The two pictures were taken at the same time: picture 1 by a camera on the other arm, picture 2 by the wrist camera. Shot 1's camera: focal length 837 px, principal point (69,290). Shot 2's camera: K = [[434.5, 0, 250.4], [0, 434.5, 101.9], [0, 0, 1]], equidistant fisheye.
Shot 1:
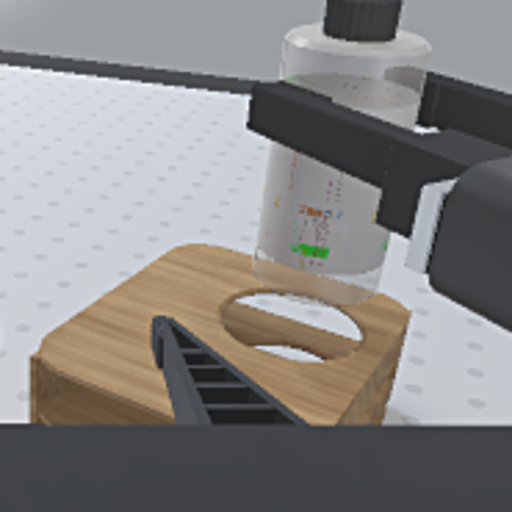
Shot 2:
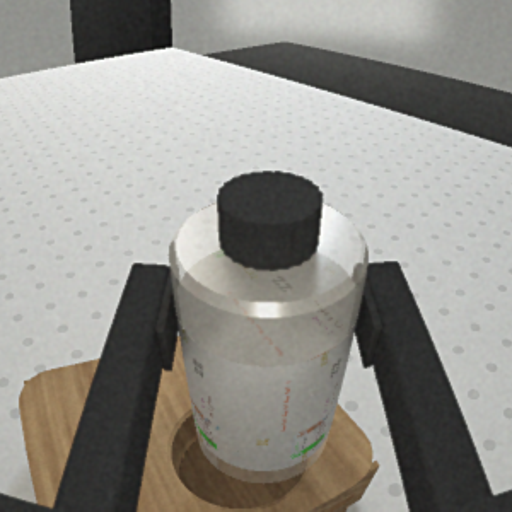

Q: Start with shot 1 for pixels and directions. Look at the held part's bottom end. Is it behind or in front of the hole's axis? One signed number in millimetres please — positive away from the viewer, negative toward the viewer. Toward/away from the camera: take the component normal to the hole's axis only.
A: 6.2
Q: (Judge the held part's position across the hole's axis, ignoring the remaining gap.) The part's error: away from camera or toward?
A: Away from the camera.
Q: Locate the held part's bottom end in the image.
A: (313,279)
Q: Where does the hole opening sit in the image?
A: (290,321)
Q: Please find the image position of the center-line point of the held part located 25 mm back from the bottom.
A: (324,219)
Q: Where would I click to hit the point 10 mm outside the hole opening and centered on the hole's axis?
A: (294,298)
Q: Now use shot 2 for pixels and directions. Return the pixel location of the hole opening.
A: (239,449)
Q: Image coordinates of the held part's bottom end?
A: (262,430)
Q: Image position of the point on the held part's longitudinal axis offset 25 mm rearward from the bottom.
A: (264,395)
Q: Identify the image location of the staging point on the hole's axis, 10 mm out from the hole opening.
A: (239,438)
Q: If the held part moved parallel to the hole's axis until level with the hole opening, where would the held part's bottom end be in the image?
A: (261,448)
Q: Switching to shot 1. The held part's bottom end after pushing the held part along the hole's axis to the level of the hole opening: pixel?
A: (307,316)
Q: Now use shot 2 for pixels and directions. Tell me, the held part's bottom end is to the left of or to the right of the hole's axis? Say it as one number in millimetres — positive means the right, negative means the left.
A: 8.5
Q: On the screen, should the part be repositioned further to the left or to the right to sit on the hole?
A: It should be repositioned further to the left.
